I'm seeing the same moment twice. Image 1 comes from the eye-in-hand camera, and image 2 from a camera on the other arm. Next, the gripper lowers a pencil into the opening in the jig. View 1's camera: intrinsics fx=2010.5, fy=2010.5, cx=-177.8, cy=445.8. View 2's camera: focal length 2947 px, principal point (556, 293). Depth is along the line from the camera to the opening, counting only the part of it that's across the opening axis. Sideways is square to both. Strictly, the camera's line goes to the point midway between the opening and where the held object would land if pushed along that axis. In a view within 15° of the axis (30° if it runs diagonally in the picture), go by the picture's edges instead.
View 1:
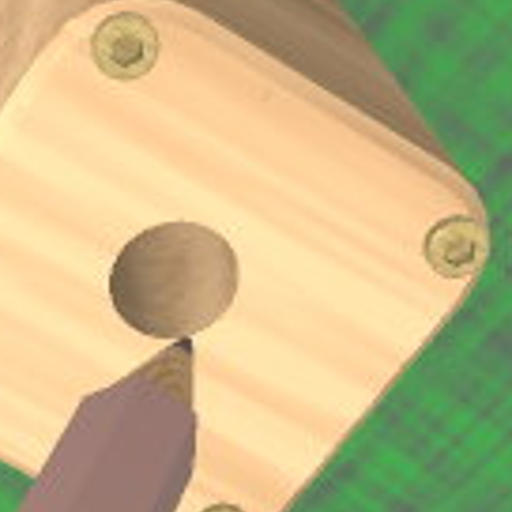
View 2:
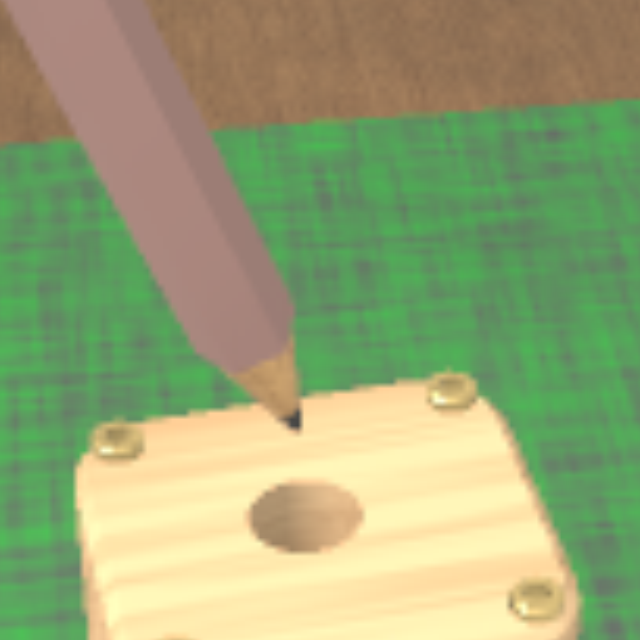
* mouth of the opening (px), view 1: (174, 281)
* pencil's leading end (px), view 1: (186, 341)
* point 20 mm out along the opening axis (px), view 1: (209, 380)
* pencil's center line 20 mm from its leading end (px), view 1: (131, 448)
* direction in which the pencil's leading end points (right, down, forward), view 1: [0.37, -0.47, 0.80]
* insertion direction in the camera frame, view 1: [0.00, -0.50, 0.87]
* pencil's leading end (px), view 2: (297, 428)
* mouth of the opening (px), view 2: (305, 516)
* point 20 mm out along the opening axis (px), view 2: (300, 368)
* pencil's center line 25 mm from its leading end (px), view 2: (222, 286)
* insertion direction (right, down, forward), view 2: [-0.02, 0.81, 0.58]
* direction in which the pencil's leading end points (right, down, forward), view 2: [0.22, 0.60, 0.77]
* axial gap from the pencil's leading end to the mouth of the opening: 0.0125 m
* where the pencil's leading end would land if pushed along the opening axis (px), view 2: (300, 519)
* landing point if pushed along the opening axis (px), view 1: (165, 281)
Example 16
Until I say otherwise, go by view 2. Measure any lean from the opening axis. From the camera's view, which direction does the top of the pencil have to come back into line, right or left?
Right
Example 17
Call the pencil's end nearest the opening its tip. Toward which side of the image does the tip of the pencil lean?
Right
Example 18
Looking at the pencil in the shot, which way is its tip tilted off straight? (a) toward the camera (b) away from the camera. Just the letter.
b
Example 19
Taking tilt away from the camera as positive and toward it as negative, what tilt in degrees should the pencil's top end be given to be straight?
+15°
